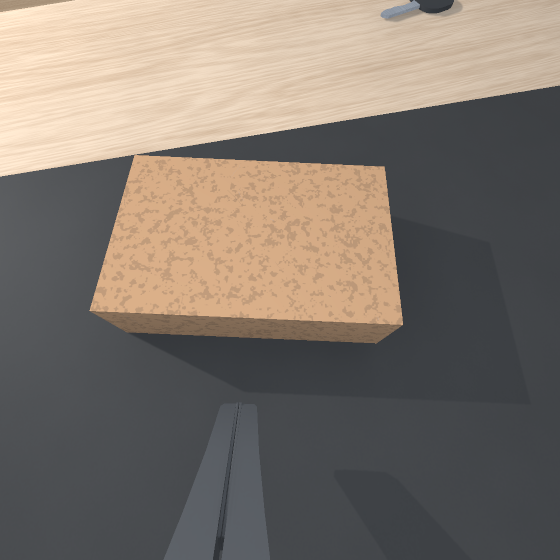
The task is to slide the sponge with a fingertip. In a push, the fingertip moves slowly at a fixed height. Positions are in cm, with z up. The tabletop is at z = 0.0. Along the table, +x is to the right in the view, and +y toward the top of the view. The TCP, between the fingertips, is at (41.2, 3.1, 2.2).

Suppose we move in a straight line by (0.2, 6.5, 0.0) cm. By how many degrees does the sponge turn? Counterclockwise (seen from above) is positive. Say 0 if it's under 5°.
0

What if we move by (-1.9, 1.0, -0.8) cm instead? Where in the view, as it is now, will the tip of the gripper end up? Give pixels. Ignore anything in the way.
(187, 377)
